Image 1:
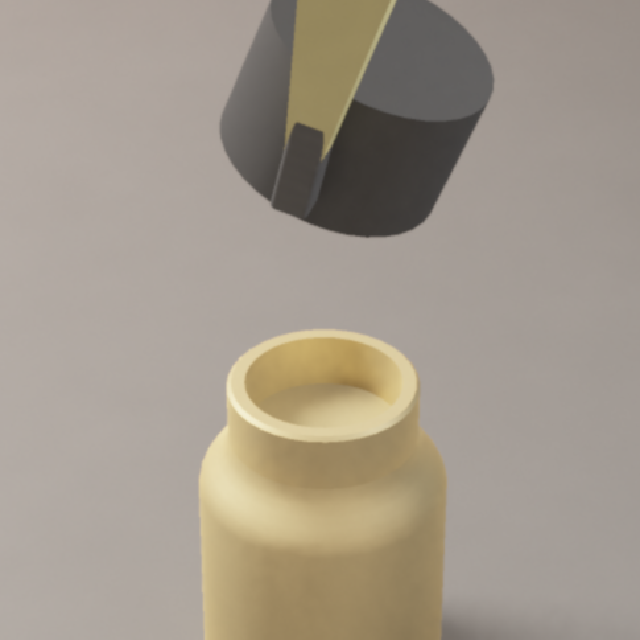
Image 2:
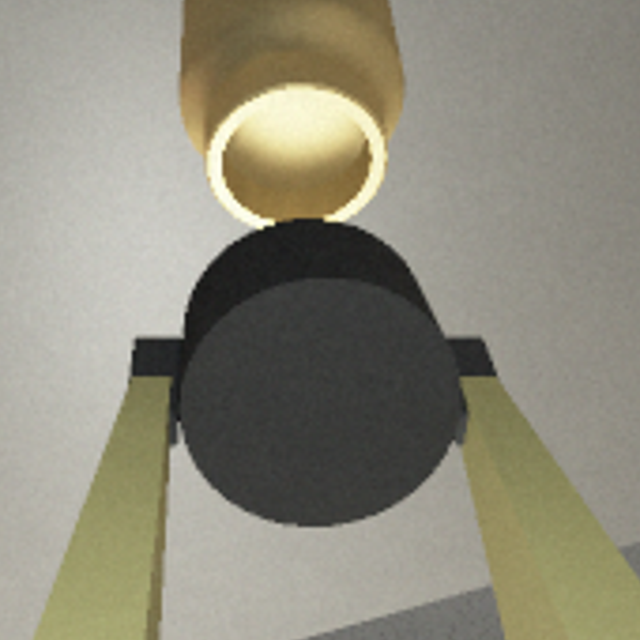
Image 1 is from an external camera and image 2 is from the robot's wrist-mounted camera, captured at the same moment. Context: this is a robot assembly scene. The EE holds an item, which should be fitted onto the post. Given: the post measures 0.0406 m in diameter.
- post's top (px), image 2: (296, 165)
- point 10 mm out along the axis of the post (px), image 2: (298, 193)
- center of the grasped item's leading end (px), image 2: (304, 334)
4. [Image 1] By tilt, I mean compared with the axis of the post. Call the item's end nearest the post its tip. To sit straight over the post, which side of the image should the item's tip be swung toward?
Right
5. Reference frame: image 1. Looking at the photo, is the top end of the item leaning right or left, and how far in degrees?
Right, 21°
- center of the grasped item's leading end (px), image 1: (328, 159)
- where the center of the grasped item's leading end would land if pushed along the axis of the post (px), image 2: (292, 163)
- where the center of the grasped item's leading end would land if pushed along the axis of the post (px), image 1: (327, 379)
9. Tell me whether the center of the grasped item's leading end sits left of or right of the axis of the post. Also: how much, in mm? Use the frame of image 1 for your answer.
0.8 mm right
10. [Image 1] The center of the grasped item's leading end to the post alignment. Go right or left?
left
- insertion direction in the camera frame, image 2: [0.00, -0.75, 0.66]
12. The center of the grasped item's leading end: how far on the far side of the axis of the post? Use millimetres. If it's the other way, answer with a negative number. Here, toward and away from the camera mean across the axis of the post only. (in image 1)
0.7
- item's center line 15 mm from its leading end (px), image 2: (312, 370)
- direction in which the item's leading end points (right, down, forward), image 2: [-0.02, -0.45, 0.89]
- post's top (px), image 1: (323, 381)
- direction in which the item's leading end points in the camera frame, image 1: [-0.37, 0.72, 0.59]
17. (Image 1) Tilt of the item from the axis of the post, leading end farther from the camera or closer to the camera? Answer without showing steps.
farther
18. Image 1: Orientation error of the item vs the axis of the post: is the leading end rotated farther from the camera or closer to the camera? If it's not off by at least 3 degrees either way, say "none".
farther
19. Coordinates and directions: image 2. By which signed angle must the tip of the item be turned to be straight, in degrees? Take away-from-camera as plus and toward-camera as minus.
-22°
